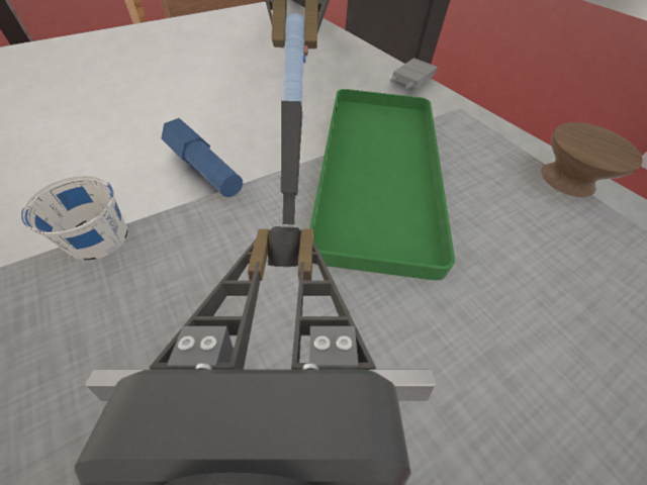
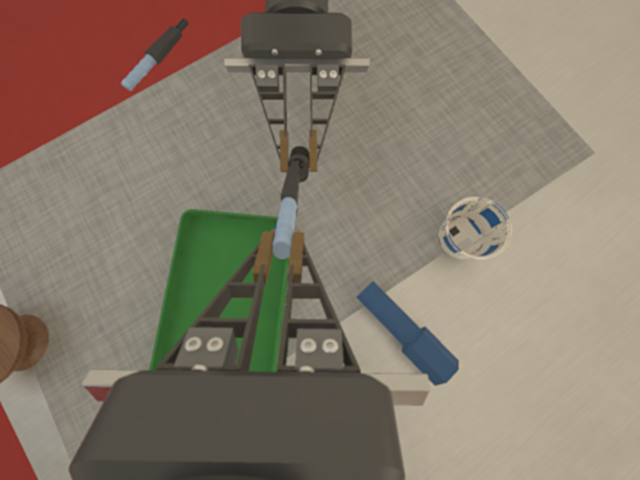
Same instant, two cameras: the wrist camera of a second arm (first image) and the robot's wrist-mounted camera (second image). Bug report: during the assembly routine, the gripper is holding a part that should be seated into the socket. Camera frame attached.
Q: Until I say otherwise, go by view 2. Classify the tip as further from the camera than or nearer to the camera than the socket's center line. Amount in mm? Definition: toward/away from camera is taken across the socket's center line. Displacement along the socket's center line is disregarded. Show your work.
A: View 2: tip at (295, 164), socket at (299, 164)
View 1: tip at (288, 224), socket at (283, 227)
Let g be the gap along the axis, d the offset away from view 2's camera, and s the offset to the right in view 2
s ≈ -2.9 mm
In view 2 it looks 0.3 mm out along the axis: 0.41 g + 0.91 d + 0.01 s = 0.3
In view 1 it looks 1.5 mm out along the axis: 1.0 g + 0.01 d = 1.5
Solving: g = 1.5 mm, d = -0.3 mm
Answer: 0.3 mm nearer
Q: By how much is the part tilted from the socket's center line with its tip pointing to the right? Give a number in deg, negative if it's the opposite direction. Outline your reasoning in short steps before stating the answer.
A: Tip at (295, 164)
50 mm back along its center line: (290, 196)
If it were straight, that would be at (290, 194)
The difference has a component of 0.4 px to the right
At about 1.48 px/mm, that's 0.4 / 1.48 = 0.3 mm
Its back end leans asin(0.3 / 50) = 0° that way
Answer: 0
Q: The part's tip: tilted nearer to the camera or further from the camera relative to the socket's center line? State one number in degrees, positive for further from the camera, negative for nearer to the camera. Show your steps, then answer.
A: Tip at (295, 164)
50 mm back along its center line: (290, 196)
If it were straight, that would be at (290, 194)
The difference has a component of 1.5 px further from the camera
At about 1.28 px/mm, that's 1.5 / 1.28 = 1.2 mm
Its back end leans asin(1.2 / 50) = 1° that way, so its tip points nearer to the camera
Answer: -1
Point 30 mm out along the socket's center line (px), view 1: (285, 171)
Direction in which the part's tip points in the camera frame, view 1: [-0.04, 1.00, 0.03]
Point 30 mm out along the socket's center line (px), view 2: (296, 181)
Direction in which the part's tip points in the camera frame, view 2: [0.01, -0.62, 0.78]
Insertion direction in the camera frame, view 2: [0.01, -0.60, 0.80]
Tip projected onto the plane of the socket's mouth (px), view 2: (295, 163)
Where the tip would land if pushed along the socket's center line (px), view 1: (288, 227)
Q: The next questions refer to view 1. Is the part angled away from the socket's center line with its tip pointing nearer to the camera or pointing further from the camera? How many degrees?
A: 1 degree nearer
